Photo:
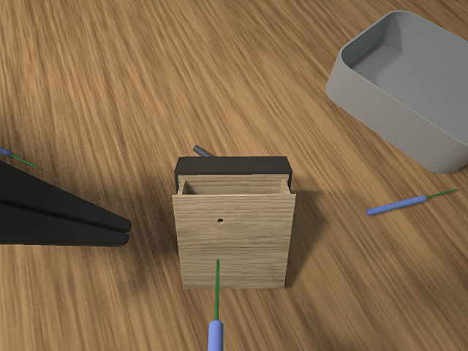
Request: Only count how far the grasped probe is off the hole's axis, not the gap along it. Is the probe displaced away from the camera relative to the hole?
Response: No
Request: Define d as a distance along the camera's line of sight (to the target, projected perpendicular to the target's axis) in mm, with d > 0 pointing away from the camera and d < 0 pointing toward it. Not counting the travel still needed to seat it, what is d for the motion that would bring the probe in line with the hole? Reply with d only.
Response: 6
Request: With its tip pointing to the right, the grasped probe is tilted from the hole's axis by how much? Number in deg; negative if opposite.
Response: -0.4
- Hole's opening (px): (220, 221)
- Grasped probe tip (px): (218, 258)
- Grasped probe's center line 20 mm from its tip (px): (217, 287)
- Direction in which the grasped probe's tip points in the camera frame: [-0.02, -0.49, 0.87]
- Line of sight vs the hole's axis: 37.8 deg
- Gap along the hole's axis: 41 mm
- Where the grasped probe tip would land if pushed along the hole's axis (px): (219, 214)
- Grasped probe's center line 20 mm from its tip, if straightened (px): (216, 287)
